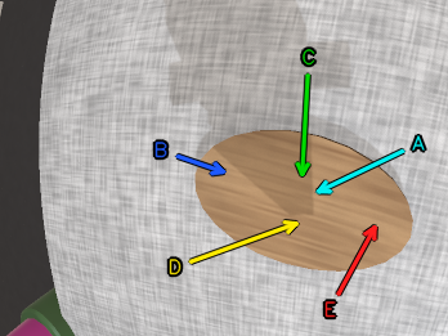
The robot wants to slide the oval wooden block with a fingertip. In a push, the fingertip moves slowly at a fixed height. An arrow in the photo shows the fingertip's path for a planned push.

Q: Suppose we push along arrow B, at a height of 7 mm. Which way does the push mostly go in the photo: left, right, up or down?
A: right

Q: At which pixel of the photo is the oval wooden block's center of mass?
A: (301, 200)

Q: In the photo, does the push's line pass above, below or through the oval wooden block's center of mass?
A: Through it

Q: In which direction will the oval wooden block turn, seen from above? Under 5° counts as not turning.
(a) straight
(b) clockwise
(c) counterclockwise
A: a
